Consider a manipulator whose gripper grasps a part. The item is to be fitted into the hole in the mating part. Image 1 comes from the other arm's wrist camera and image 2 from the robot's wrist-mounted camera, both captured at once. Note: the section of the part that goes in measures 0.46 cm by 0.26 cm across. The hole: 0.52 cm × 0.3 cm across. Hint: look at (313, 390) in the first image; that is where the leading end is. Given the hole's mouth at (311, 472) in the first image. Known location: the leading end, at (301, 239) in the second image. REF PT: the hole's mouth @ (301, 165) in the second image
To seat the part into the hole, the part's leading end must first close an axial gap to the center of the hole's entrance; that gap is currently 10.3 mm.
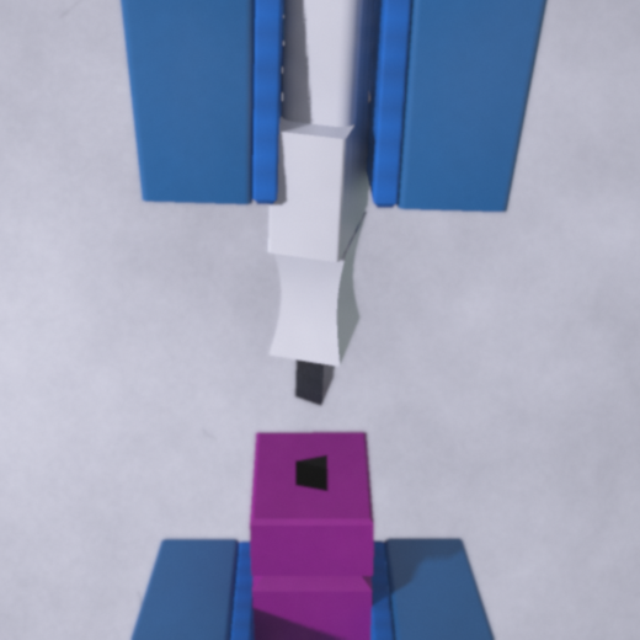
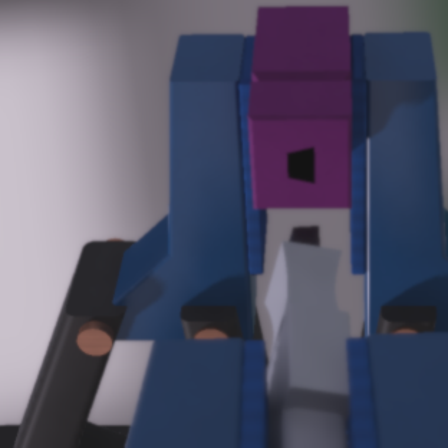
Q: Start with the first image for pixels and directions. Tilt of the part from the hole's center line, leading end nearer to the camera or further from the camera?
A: Nearer
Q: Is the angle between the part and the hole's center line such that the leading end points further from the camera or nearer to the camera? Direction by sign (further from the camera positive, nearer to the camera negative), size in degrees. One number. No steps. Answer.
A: -2.0
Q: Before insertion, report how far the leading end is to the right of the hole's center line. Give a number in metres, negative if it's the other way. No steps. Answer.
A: 0.0002
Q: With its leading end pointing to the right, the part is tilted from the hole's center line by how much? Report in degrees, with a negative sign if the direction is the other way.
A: -2.2
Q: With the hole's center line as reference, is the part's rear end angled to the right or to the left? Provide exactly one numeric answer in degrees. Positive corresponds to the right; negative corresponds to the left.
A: 2.2
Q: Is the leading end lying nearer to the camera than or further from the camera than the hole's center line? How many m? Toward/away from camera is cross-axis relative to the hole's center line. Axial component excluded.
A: Nearer, 0.0012 m
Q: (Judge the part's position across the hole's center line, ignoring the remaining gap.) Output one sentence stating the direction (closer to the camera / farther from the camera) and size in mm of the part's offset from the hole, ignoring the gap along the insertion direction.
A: The part is 1.2 mm closer to the camera.
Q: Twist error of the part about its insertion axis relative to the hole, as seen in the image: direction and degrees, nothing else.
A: clockwise 14.0°
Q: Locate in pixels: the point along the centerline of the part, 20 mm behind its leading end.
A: (322, 175)
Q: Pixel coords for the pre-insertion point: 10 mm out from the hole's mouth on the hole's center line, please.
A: (311, 384)
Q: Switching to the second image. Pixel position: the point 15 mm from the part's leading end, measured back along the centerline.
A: (305, 348)
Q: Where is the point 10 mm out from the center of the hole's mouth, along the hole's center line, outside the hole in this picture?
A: (299, 228)
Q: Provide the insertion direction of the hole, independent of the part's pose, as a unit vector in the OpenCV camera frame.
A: [0.03, -0.56, 0.82]
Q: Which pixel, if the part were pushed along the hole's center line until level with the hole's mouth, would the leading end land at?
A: (303, 174)
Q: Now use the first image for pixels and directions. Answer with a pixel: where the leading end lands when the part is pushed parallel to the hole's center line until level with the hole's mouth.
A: (313, 481)
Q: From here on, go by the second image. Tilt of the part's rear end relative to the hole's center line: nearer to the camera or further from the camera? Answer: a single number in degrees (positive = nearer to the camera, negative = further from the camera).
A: 2.1
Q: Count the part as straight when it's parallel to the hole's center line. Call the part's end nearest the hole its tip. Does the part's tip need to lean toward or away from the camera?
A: It needs to lean toward the camera.
